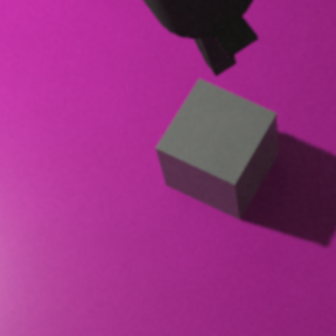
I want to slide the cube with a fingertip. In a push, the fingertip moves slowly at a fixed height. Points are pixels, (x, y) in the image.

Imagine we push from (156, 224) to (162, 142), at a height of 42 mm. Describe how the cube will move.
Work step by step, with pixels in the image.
In the image, it goes mostly up.
The center of mass is at (219, 150). Projected to the push's height, it's at (218, 142).
The push's line passes left of the center of mass.
Pushing up, left of the center of mass, turns it clockwise.
Answer: It slides, and turns clockwise by about 25° (seen from above).
